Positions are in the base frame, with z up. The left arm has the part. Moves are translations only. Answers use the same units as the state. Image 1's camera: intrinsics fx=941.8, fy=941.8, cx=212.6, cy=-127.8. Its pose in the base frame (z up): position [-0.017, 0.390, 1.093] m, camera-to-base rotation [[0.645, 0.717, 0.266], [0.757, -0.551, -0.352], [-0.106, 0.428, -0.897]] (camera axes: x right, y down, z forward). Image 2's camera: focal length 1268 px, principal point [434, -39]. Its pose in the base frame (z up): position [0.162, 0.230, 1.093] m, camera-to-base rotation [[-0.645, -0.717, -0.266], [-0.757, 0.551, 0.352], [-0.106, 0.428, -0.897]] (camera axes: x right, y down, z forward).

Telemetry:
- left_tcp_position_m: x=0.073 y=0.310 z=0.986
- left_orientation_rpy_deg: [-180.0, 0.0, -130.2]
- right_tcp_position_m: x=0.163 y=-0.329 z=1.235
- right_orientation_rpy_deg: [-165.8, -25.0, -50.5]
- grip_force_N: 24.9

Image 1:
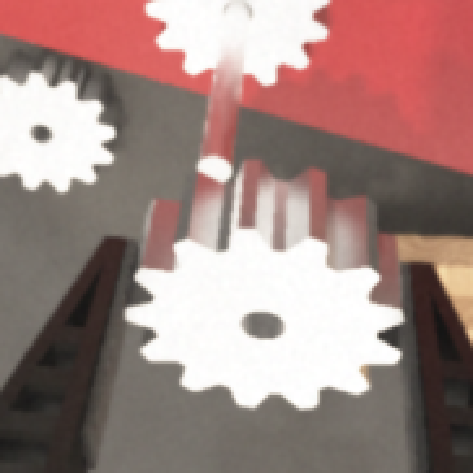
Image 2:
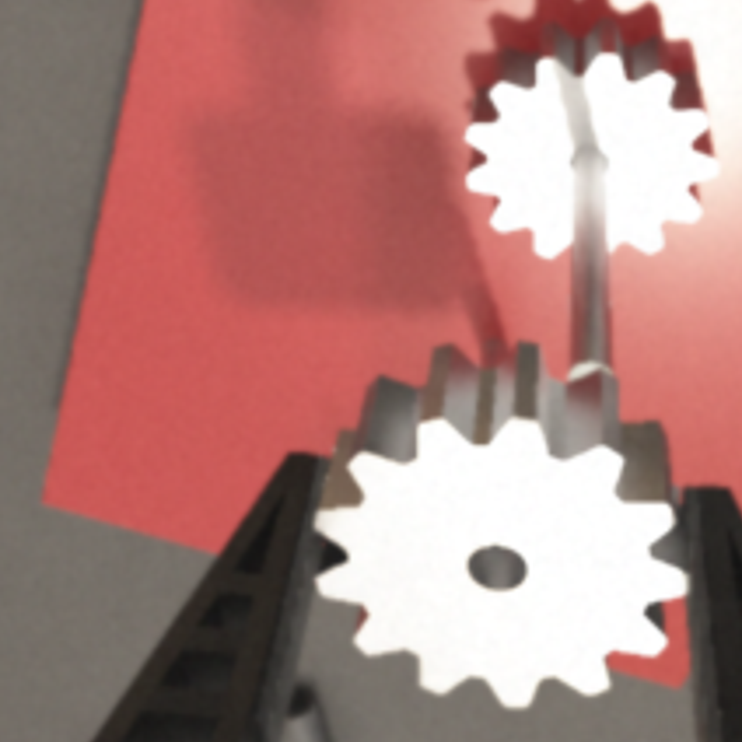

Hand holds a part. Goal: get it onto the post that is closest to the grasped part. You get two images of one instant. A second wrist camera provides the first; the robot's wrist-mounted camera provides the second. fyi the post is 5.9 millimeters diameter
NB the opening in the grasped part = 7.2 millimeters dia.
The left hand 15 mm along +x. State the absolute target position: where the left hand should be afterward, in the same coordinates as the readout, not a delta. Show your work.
Now at x=0.073 y=0.310 z=0.986
Move by x=0.015 y=0.000 z=0.000
x: 0.073 + 0.015 = 0.088
y: 0.310 + 0.000 = 0.310
z: 0.986 + 0.000 = 0.986
So: x=0.088 y=0.310 z=0.986

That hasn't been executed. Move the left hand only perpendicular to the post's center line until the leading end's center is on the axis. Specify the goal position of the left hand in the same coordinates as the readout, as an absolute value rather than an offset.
x=0.066 y=0.302 z=0.986
